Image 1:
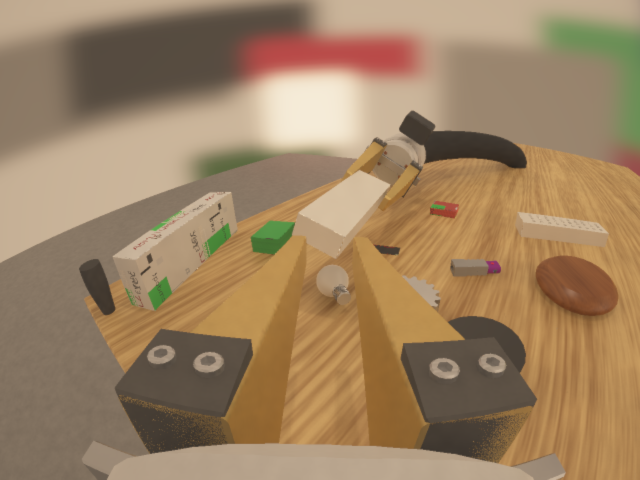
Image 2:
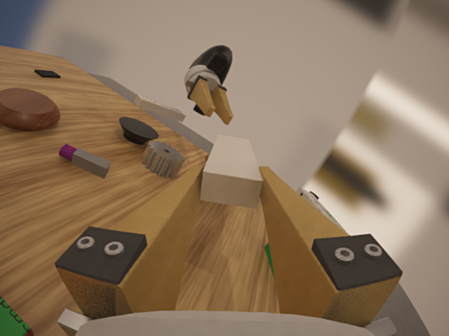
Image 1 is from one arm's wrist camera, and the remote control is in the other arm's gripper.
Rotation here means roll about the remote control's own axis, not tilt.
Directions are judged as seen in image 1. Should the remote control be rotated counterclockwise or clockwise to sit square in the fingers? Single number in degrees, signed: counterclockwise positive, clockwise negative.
-8

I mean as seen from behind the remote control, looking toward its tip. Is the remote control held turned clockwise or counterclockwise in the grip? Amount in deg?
clockwise, 8°

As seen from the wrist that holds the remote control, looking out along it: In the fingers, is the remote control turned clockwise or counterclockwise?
clockwise
